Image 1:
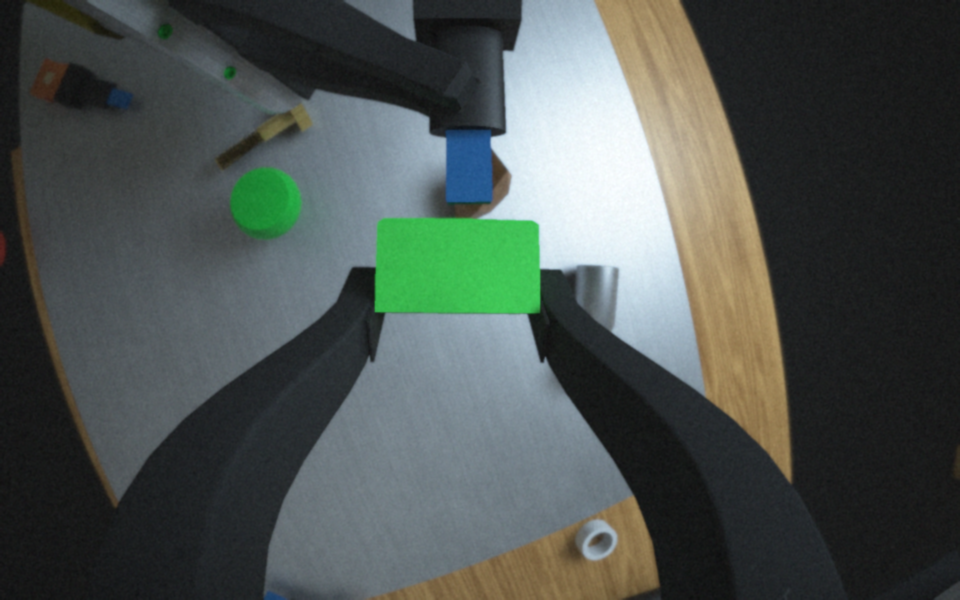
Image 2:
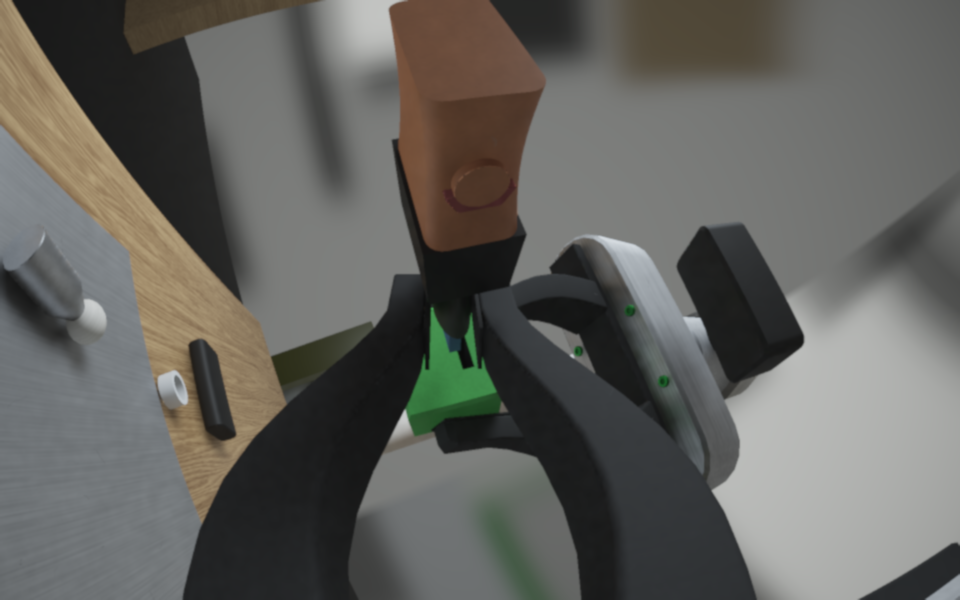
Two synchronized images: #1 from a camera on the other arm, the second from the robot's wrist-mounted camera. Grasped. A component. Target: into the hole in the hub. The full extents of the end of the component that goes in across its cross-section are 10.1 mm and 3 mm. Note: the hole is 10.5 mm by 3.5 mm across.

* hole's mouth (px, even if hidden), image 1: [454, 224]
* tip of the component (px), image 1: [469, 203]
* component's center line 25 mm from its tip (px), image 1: [467, 100]
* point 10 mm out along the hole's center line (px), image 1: [454, 179]
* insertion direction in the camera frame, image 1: [-0.01, 1.00, -0.04]
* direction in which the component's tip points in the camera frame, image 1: [0.02, 1.00, -0.01]
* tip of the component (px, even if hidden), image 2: [450, 336]
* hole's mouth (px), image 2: [463, 351]
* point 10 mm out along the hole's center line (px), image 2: [463, 336]
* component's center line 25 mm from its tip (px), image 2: [450, 289]
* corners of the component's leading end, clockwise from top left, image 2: [440, 322], [450, 320], [459, 350], [449, 352]
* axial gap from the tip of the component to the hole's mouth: 5.4 mm
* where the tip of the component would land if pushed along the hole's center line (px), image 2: [450, 344]
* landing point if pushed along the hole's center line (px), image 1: [469, 227]
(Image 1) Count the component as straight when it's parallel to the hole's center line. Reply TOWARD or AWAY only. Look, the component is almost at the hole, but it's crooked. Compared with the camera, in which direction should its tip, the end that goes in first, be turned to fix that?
TOWARD
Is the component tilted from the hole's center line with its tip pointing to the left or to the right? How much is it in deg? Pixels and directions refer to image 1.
2° right
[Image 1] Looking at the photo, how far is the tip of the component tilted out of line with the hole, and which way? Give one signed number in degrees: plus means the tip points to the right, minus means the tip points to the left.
2°
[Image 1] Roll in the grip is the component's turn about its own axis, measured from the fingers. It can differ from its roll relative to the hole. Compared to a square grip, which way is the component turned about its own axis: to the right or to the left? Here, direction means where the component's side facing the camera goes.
right
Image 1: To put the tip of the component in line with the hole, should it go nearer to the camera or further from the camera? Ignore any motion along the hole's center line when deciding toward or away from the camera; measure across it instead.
nearer
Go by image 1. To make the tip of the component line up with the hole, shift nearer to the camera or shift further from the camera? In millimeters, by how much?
3.0 mm nearer
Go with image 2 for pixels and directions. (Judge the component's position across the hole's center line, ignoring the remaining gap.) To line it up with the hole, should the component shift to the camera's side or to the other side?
the camera's side
